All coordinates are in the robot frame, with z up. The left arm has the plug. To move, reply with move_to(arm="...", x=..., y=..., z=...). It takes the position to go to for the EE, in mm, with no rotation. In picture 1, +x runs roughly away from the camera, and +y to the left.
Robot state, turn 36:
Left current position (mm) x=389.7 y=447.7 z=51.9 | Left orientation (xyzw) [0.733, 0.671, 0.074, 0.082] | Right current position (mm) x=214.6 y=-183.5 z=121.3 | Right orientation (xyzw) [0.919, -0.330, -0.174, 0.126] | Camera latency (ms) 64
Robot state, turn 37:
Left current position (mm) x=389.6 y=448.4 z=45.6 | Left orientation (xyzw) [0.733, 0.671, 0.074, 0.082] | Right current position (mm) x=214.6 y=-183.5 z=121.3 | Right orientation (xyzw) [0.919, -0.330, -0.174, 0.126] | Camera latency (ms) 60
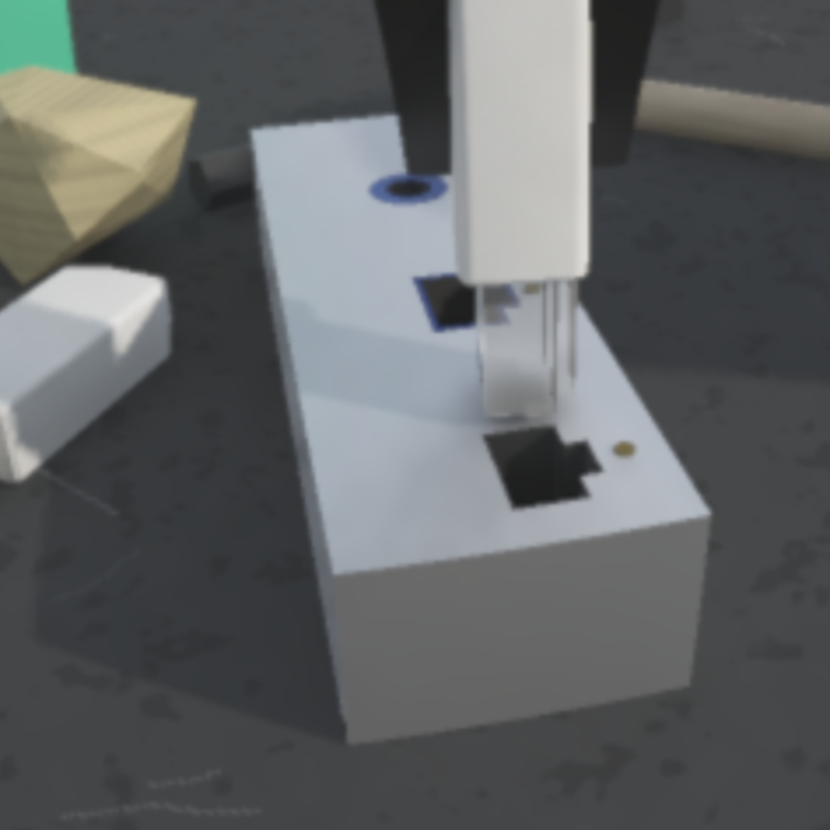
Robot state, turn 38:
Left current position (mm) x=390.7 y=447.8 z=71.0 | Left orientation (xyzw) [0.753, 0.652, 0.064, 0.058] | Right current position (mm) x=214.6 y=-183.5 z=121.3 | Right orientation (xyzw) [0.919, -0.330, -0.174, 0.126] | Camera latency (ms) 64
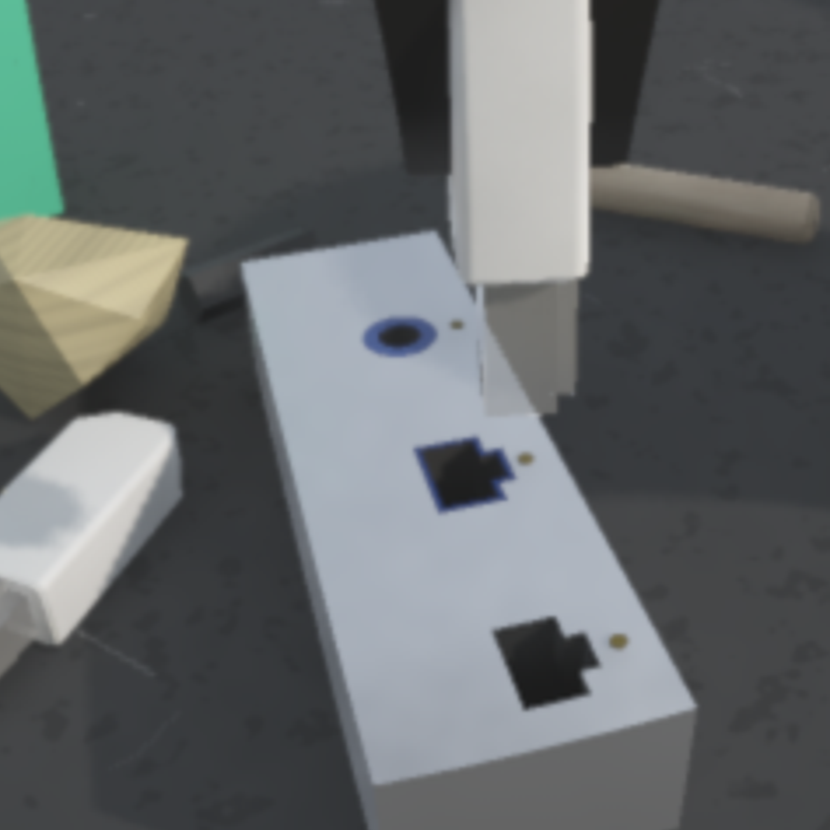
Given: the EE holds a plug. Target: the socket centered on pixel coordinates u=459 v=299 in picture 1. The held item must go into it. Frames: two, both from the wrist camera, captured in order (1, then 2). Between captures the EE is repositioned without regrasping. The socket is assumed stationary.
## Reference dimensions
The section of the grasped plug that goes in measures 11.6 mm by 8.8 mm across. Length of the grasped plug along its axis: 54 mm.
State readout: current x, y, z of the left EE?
x=390.7 y=447.8 z=71.0
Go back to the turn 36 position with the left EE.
move_to(arm="left", x=389.7, y=447.7, z=51.9)
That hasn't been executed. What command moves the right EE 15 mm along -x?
move_to(arm="right", x=199.6, y=-183.5, z=121.3)
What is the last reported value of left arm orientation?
[0.753, 0.652, 0.064, 0.058]
